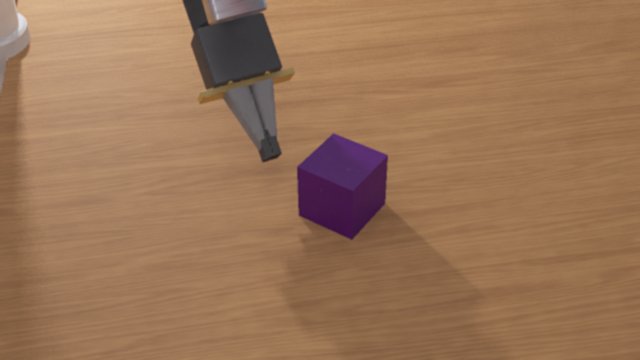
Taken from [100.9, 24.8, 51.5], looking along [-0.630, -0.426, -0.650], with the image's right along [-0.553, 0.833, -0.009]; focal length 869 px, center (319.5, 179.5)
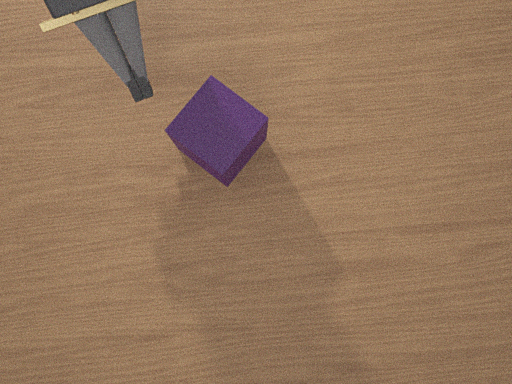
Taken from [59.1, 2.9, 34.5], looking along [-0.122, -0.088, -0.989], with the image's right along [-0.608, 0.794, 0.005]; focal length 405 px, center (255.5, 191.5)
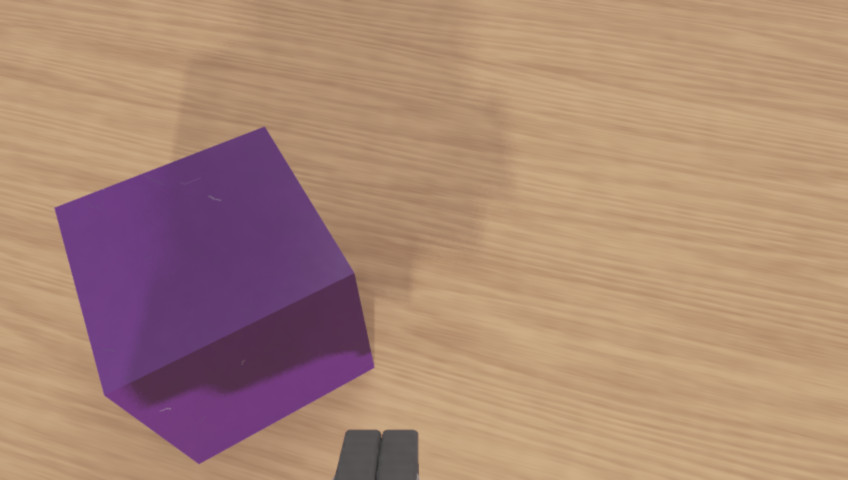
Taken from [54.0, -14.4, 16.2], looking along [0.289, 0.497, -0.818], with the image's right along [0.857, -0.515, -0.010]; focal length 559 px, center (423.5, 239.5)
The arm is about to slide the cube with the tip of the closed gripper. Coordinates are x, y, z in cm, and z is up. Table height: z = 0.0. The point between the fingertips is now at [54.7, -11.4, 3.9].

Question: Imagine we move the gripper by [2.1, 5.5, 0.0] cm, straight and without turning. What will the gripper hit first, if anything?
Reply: The cube

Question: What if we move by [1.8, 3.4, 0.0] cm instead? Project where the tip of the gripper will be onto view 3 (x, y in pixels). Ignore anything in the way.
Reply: [382, 305]

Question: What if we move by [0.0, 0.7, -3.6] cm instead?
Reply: [379, 473]
